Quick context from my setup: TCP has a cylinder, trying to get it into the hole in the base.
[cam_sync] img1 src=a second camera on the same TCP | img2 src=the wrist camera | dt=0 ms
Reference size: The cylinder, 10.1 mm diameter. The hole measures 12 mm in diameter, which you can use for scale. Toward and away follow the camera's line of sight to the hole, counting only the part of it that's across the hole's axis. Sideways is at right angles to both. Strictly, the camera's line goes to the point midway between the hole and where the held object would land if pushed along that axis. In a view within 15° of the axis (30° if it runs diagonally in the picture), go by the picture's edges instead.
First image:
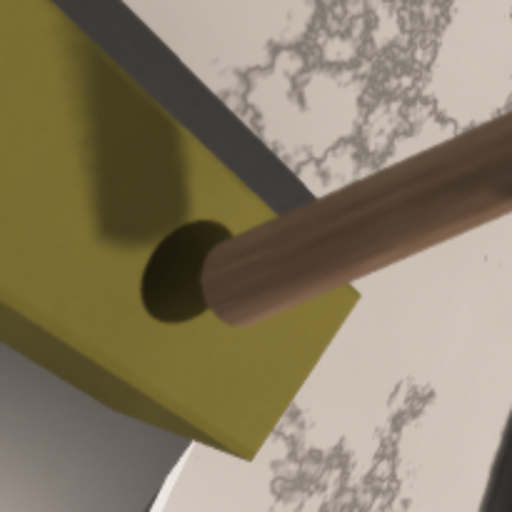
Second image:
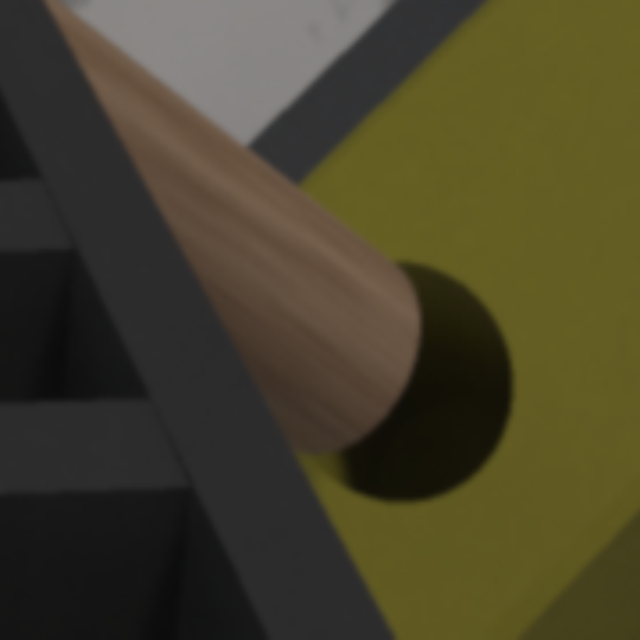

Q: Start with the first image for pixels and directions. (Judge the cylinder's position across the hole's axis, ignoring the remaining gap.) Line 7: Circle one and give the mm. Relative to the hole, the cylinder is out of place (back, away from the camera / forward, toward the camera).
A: Forward, toward the camera, 1.9 mm

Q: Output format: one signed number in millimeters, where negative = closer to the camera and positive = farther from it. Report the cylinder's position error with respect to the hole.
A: -1.9

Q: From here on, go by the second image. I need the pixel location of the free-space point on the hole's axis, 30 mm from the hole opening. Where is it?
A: (267, 179)

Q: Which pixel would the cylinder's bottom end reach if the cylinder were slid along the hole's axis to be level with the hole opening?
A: (376, 410)

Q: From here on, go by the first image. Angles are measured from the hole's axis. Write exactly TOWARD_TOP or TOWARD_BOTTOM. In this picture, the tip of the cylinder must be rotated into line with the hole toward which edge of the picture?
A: TOWARD_TOP

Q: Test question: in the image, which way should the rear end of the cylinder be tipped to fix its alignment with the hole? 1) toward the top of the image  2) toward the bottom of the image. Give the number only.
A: 2

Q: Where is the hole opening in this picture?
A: (191, 270)

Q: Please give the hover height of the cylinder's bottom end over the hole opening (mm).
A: 10.3

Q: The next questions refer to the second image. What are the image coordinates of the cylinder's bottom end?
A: (335, 351)

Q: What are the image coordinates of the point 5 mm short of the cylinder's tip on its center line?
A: (269, 301)

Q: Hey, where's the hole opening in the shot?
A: (396, 378)

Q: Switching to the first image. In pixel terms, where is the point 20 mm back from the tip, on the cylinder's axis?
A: (384, 217)

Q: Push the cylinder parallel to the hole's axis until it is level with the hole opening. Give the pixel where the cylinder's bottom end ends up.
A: (178, 265)

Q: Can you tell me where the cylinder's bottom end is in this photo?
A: (238, 282)

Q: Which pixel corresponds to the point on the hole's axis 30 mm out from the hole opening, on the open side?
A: (377, 322)

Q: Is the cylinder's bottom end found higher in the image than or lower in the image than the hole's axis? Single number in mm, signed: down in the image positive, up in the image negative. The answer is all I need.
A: -0.2
